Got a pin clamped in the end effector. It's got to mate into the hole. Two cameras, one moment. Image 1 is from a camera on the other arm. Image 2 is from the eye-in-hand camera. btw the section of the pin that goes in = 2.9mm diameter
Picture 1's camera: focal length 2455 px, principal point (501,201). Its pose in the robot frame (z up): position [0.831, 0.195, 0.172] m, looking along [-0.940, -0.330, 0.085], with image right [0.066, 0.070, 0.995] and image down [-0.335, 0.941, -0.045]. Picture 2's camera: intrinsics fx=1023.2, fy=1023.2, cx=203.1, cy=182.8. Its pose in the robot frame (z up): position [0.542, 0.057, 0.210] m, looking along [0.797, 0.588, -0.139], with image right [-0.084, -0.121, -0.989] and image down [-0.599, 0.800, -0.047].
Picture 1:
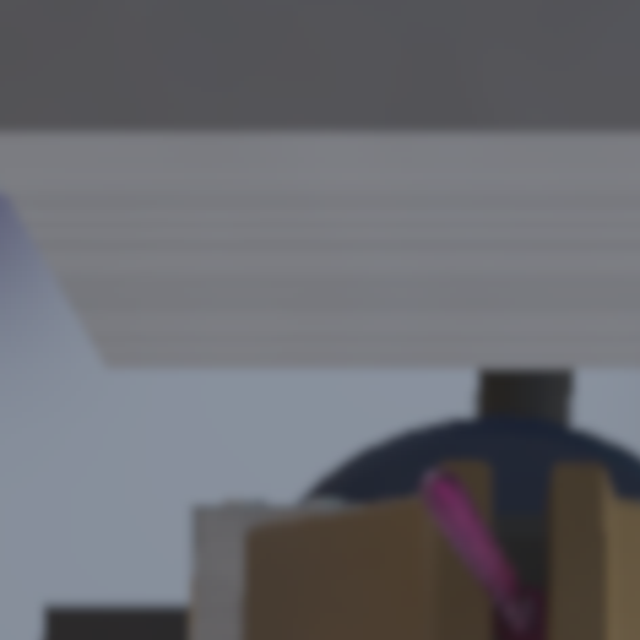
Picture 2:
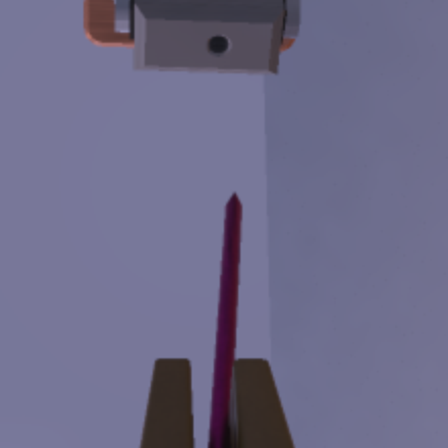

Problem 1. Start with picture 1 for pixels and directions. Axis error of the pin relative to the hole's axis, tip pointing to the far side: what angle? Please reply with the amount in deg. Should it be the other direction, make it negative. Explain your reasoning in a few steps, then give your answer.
Tip at (434,479)
50 mm back along its center line: (499,582)
If it were straight, that would be at (450,616)
The difference has a component of 28.8 px to the far side
At about 12.14 px/mm, that's 28.8 / 12.14 = 2.4 mm
Its back end leans asin(2.4 / 50) = 3° that way, so its tip points to the near side
Answer: -3

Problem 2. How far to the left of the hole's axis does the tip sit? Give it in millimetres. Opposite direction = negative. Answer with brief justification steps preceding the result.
Tip at (434,479), hole at (432,206)
Gap along the axis ≈ 50.8 mm
Pushed straight in, it lands at (404,216)
Its miss has a component of 29.0 px left
Scale that way ≈ 23.13 px/mm
Offset = 29.0 / 23.13 = 1.3 mm
Answer: 1.3

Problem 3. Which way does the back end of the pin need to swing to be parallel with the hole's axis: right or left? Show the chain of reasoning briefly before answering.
Tip at (434,479)
50 mm back along its center line: (499,582)
If it were straight, that would be at (450,616)
The difference has a component of 52.1 px right
At about 12.18 px/mm, that's 52.1 / 12.18 = 4.3 mm
Its back end leans asin(4.3 / 50) = 5° that way, so its tip points left
Answer: Left

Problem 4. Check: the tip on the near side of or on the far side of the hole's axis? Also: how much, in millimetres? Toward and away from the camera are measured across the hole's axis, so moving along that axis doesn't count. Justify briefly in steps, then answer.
Tip at (434,479), hole at (432,206)
Gap along the axis ≈ 50.8 mm
Pushed straight in, it lands at (404,216)
Its miss has a component of 6.6 px to the near side
Scale that way ≈ 21.83 px/mm
Offset = 6.6 / 21.83 = 0.3 mm
Answer: Near side, 0.3 mm

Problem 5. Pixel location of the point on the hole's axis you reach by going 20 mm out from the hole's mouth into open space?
(443,336)

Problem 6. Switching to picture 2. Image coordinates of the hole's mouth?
(218,45)

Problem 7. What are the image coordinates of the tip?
(234,193)

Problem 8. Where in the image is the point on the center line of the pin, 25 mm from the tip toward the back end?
(229,284)

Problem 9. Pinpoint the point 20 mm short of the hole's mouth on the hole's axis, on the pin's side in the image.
(221,95)

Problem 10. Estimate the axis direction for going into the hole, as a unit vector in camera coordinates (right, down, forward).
[-0.02, -0.59, 0.80]

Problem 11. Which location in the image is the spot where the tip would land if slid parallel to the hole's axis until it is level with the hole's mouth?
(224,47)

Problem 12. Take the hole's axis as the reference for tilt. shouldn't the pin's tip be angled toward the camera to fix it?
yes

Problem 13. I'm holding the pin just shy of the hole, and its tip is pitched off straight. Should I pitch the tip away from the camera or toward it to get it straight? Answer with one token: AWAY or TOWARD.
TOWARD

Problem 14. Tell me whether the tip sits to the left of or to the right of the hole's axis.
Right

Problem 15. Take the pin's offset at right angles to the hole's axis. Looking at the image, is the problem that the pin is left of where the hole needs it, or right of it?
It's right of it.
